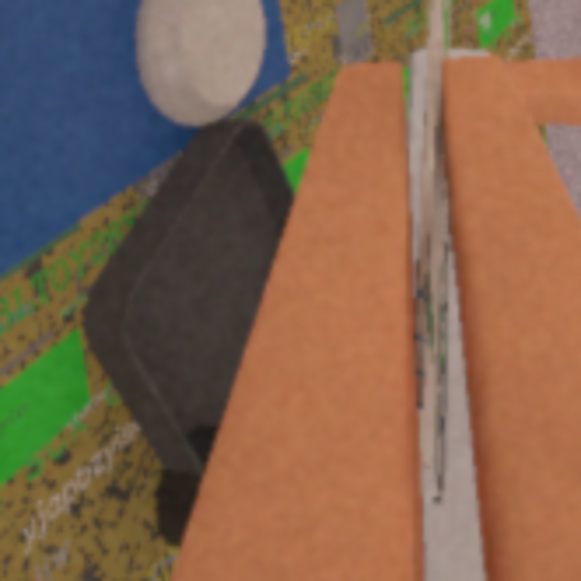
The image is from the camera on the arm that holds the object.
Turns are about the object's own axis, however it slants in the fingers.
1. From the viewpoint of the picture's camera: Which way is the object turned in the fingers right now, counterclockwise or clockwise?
Clockwise

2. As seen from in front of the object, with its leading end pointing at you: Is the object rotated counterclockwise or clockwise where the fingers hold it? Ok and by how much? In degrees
6.4° counterclockwise

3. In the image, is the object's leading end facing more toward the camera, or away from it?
Away

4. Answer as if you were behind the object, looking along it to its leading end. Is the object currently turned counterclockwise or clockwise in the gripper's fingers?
Clockwise
